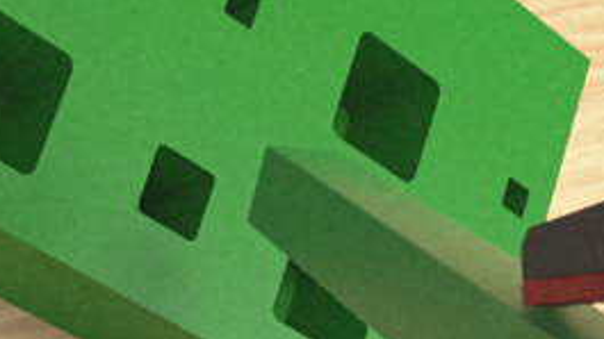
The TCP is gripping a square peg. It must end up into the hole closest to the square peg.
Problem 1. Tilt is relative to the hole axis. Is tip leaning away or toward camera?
away
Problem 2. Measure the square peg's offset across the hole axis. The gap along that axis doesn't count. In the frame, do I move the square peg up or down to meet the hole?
up
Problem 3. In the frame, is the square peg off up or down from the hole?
down
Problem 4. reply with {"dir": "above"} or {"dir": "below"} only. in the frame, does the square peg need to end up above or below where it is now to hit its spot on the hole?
{"dir": "above"}
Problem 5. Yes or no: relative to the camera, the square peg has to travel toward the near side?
No
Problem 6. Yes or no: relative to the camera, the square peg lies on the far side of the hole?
No
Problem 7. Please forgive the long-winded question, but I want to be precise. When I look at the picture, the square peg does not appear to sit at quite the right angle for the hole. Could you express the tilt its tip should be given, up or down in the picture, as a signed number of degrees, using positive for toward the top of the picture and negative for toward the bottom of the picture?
-23°
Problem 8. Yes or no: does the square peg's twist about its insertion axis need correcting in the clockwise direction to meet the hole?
Yes
